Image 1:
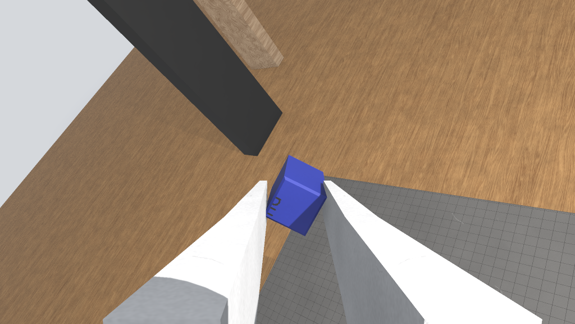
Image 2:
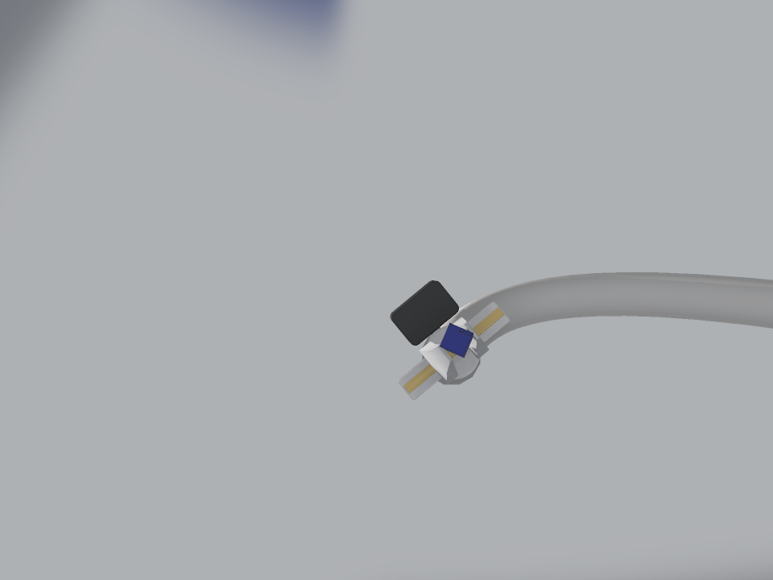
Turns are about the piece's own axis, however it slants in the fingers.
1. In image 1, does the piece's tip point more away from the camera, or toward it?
Away

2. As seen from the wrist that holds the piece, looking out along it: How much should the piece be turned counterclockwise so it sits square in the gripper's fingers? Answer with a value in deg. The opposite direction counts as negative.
27

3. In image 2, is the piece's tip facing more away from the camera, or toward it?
Toward

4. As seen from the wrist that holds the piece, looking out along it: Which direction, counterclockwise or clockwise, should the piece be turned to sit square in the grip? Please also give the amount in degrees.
27° counterclockwise

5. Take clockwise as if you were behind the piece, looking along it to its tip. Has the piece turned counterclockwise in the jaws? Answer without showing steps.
No

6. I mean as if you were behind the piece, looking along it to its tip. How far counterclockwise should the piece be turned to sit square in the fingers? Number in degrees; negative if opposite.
27
